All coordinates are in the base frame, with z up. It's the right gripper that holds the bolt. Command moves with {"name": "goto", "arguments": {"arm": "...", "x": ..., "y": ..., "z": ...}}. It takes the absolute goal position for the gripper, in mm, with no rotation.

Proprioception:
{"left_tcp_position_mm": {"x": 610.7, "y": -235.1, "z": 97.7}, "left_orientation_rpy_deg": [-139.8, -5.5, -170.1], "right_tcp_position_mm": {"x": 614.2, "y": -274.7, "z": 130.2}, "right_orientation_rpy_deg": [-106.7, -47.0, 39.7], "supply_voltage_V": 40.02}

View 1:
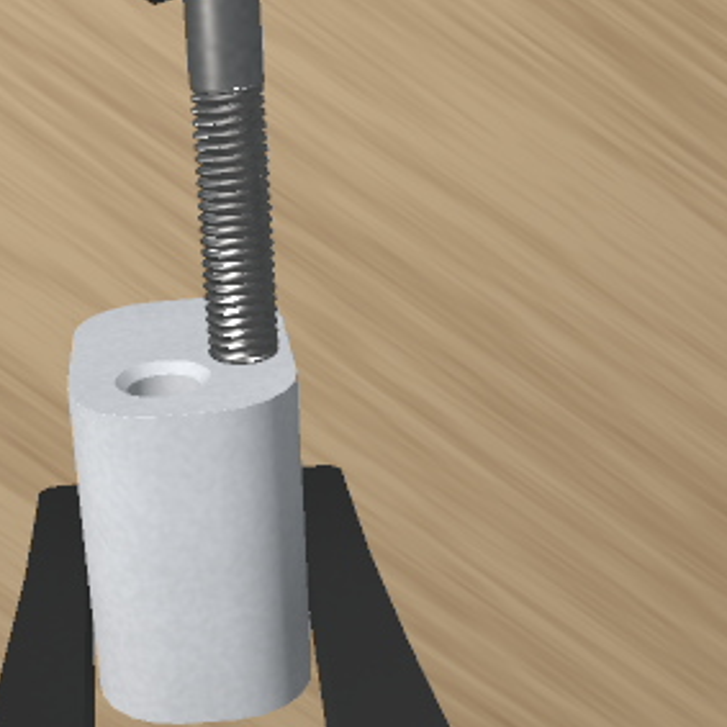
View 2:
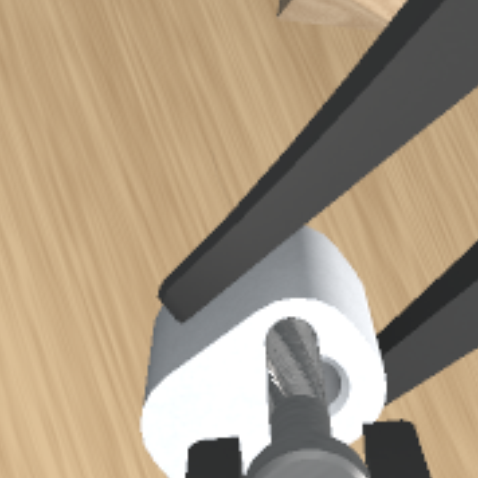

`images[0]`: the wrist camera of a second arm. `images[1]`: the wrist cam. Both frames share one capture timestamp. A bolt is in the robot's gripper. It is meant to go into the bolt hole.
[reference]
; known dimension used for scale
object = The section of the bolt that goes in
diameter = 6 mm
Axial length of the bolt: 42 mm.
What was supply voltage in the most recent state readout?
40.02 V
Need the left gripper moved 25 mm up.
{"name": "goto", "arguments": {"arm": "left", "x": 610.7, "y": -235.1, "z": 122.7}}
